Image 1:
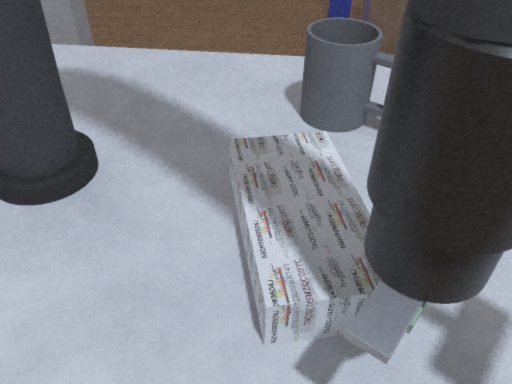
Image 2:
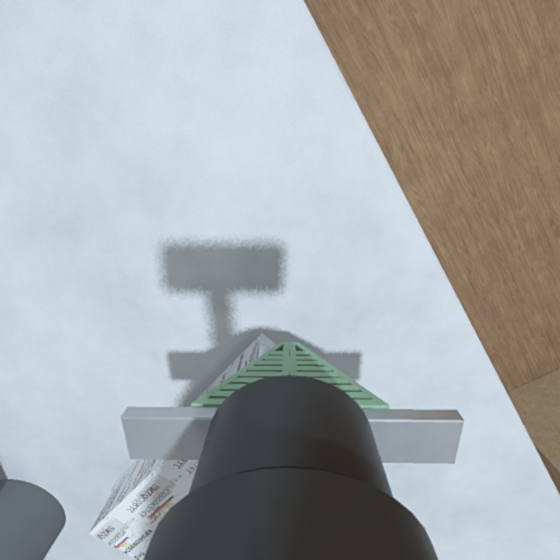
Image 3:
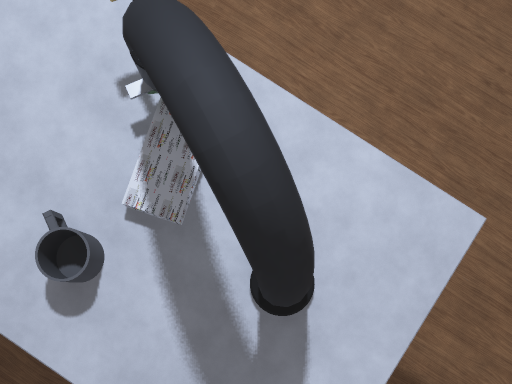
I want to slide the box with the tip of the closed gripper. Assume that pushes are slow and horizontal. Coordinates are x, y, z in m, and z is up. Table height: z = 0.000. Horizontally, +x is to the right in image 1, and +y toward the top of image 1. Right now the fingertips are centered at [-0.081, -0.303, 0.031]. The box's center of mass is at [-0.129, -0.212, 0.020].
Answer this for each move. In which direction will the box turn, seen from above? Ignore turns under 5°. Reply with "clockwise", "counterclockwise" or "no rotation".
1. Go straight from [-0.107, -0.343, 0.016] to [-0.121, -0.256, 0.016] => no rotation
